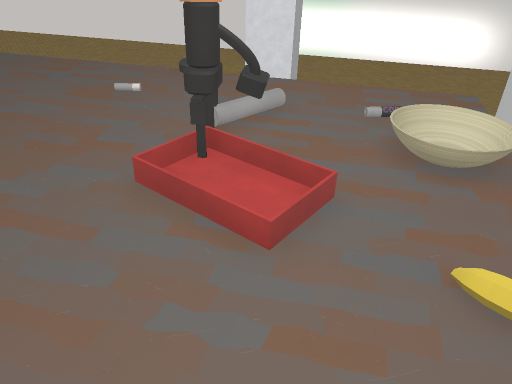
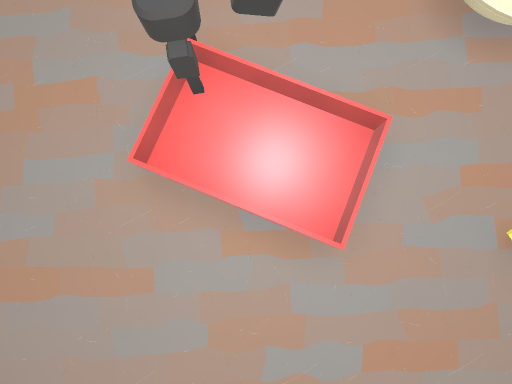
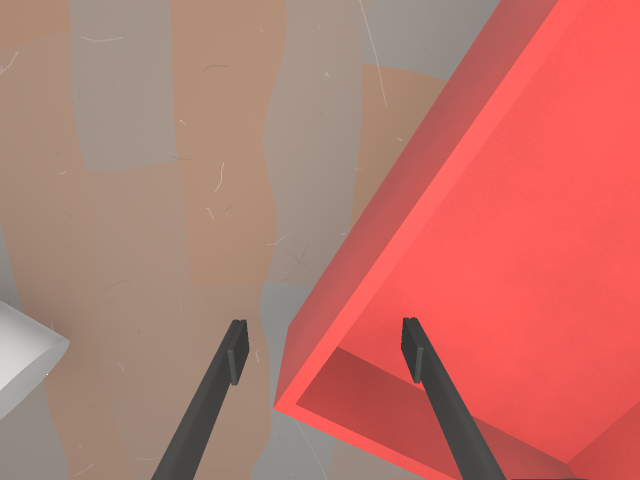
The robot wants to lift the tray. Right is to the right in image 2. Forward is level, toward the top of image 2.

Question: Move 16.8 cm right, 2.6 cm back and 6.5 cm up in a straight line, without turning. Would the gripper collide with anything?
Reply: No.
